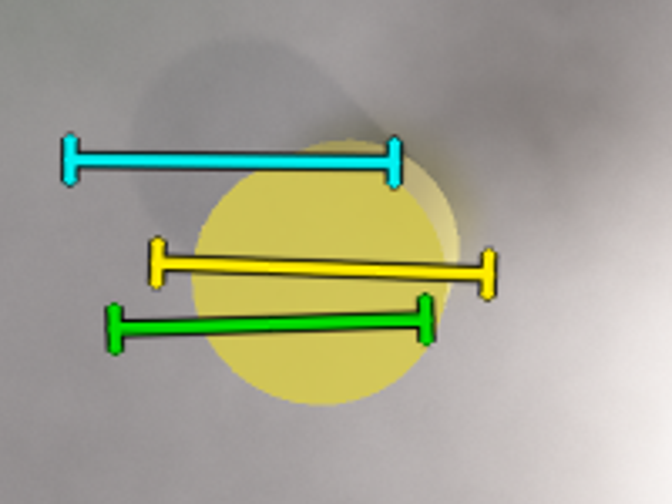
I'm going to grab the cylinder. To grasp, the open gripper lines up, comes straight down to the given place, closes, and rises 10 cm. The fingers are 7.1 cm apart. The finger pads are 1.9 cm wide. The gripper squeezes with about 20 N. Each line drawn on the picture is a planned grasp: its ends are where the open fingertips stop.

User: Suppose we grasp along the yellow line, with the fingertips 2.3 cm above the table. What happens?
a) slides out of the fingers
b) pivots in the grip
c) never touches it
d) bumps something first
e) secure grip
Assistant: e
